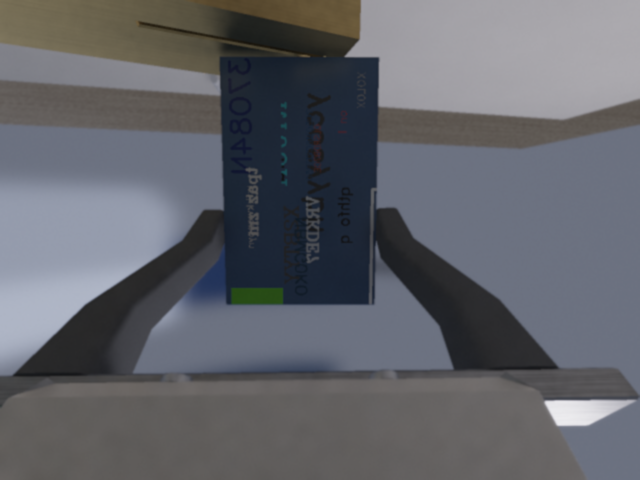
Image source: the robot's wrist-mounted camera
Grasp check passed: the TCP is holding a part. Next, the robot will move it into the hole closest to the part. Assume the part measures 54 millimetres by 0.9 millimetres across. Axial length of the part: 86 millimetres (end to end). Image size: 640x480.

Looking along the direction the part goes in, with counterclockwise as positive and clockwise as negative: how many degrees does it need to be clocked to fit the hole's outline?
-19°
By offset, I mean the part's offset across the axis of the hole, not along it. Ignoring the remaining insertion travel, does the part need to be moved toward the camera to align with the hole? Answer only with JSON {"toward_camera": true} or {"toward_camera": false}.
{"toward_camera": true}
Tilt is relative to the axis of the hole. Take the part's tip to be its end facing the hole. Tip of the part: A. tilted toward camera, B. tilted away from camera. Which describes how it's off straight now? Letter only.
B
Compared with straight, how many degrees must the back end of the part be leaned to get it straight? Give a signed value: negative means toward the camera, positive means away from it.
+3°
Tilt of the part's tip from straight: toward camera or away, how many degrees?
Away, 3°
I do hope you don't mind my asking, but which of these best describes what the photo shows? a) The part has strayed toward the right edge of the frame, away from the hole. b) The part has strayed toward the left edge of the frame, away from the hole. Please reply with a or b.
a
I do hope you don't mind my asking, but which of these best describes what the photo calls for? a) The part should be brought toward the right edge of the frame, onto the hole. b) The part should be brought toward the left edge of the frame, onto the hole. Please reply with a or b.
b
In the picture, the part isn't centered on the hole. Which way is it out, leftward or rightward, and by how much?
Rightward, 18.9 mm
